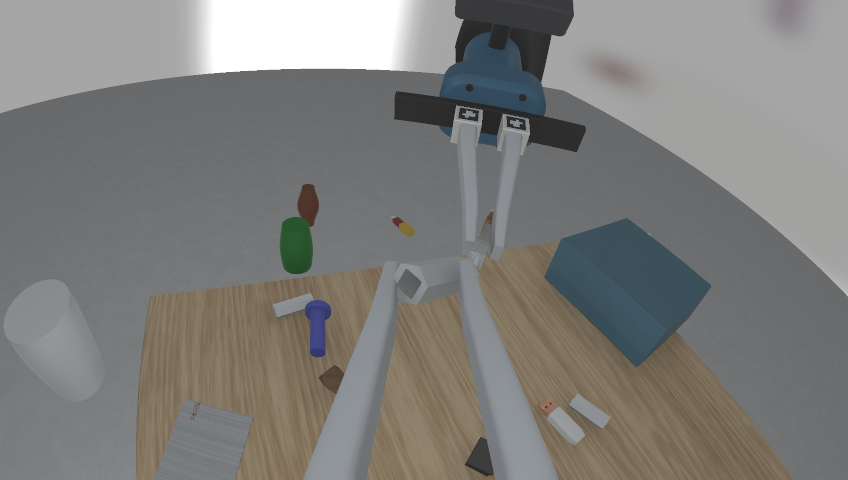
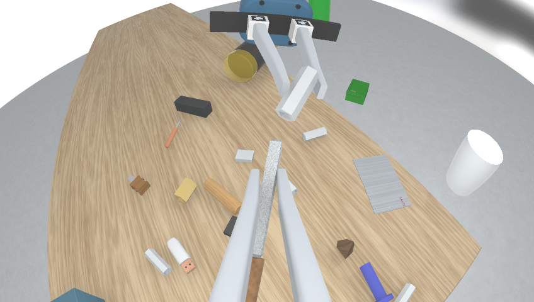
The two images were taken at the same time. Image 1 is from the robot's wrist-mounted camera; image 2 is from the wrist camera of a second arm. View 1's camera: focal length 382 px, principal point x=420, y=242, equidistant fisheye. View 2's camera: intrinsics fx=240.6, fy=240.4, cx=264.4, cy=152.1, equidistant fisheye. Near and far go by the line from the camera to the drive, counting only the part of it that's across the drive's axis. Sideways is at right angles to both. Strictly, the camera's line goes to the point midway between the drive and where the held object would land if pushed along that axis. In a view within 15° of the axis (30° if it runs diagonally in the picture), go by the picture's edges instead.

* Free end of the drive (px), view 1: x=474, y=261
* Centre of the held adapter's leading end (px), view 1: x=463, y=272
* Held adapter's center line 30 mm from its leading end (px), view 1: x=417, y=282
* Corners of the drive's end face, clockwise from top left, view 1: x=471, y=253, x=482, y=257, x=478, y=268, x=467, y=264
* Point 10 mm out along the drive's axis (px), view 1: x=471, y=268
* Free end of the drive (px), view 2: x=276, y=141
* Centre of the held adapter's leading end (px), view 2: x=284, y=115
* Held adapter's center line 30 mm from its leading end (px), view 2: x=307, y=77
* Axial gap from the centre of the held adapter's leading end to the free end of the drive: 17 mm
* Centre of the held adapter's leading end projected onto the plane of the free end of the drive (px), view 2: x=280, y=141
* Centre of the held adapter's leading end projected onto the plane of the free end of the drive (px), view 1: x=470, y=259

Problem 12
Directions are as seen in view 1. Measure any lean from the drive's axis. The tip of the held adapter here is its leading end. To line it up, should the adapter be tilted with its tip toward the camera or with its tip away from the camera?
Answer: Tilt it 3° with its tip toward the camera.

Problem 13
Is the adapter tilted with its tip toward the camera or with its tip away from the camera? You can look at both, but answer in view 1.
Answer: It's tilted 3° with its tip away from the camera.

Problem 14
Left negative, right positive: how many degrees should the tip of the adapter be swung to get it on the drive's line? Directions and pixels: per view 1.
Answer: -21°

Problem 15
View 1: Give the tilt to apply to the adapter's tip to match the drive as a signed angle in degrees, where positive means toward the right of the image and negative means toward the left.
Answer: -21°

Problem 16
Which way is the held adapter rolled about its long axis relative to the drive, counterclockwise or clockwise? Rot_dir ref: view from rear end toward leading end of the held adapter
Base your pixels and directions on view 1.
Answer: Clockwise

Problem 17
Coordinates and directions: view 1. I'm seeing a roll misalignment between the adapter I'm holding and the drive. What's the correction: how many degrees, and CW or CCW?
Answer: 11° CCW

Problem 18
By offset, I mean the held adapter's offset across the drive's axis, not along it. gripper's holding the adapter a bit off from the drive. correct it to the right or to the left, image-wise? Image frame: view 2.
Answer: to the left

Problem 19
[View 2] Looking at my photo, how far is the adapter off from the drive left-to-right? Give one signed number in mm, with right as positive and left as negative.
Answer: +2 mm
